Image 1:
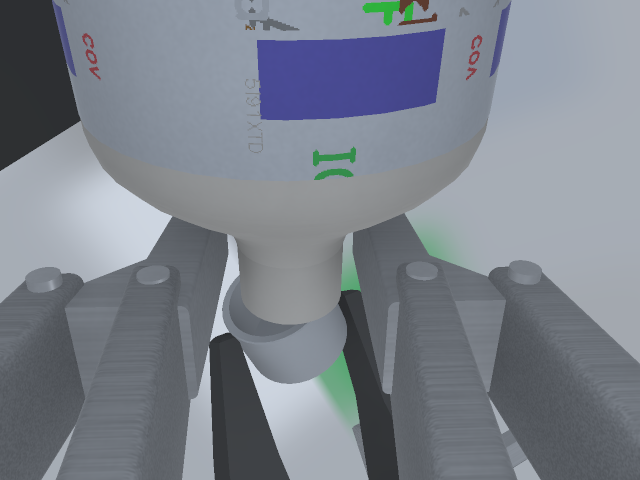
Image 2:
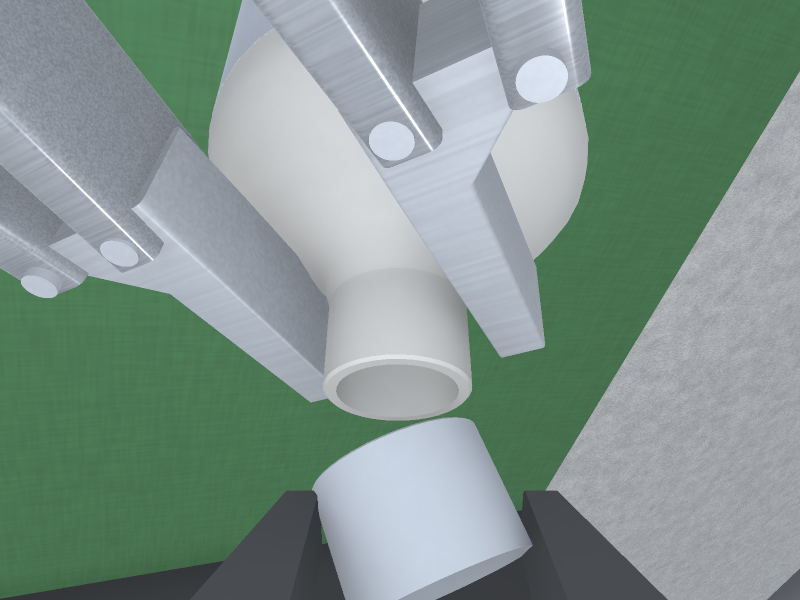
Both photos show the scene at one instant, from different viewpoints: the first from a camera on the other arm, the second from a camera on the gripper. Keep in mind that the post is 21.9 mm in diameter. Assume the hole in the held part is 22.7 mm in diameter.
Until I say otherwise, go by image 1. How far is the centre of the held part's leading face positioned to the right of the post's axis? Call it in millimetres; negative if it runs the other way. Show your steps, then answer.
Leading end at [273, 295], post at [291, 292]
Gap along the axis ≈ 7.0 mm
Pushed straight on, it lands at [272, 271]
Its miss has a component of 18.3 px to the left
Scale that way ≈ 4.43 px/mm
Offset = 18.3 / 4.43 = 4.1 mm
So: -4.1

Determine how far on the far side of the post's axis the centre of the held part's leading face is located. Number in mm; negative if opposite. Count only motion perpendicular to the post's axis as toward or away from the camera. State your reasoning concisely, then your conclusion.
Image 1: leading end at [273, 295], post at [291, 292]
Image 2: leading end at [395, 459], post at [397, 392]
Let g be the gap along the axis, d the offset away from image 1's camera, and s the offset to the right in image 1
s ≈ -4.1 mm
In image 1 it looks 0.7 mm out along the axis: 0.77 g - 0.63 d - 0.01 s = 0.7
In image 2 it looks 10.0 mm out along the axis: 0.91 g + 0.38 d - 0.19 s = 10.0
Solving: g = 7.0 mm, d = 7.5 mm
So: 7.5

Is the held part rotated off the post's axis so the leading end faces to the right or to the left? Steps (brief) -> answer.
Leading end at [273, 295]
10 mm back along its center line: [286, 318]
If it were straight, that would be at [274, 326]
The difference has a component of 12.7 px to the right
At about 4.01 px/mm, that's 12.7 / 4.01 = 3.2 mm
Its tail end leans asin(3.2 / 10) = 19° that way, so its leading end points to the left
So: left

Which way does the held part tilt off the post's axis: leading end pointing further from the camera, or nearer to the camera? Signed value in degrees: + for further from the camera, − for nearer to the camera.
-12
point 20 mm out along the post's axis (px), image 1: [292, 356]
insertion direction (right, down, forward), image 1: [0.02, -0.83, -0.56]
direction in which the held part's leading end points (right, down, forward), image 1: [-0.29, -0.65, -0.70]
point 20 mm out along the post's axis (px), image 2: [396, 535]
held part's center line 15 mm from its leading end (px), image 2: [434, 558]
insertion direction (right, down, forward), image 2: [0.00, -0.83, 0.56]
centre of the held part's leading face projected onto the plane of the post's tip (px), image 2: [395, 416]
